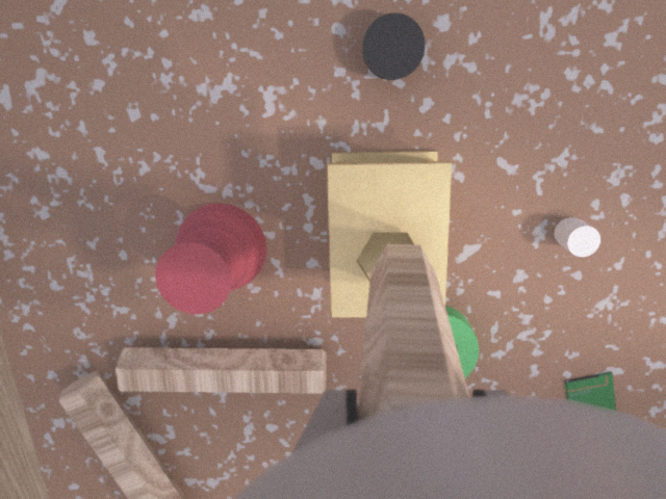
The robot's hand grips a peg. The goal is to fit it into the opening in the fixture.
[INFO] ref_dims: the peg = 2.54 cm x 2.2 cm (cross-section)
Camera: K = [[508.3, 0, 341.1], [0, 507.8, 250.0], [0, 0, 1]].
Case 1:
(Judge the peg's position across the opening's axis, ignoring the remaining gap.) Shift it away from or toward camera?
Toward
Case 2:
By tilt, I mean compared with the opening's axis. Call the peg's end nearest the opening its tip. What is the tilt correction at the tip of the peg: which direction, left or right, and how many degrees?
Left, 3°
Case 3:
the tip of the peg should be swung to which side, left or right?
left
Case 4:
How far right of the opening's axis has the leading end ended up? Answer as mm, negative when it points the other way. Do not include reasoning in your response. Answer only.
4
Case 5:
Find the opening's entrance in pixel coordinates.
(389, 260)
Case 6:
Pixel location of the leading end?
(403, 270)
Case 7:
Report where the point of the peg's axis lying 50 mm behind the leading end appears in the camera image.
(407, 325)
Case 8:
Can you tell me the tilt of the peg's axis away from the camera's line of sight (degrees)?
20 deg
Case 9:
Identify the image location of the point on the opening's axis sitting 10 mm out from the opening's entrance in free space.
(391, 268)
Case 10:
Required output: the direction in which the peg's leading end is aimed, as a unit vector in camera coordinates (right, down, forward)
[0.09, -0.30, 0.95]
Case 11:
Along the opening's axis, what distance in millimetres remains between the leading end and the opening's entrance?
12 mm
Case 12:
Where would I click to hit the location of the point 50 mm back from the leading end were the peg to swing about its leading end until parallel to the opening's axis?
(416, 325)
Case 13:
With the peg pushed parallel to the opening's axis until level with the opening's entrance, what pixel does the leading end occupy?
(400, 260)
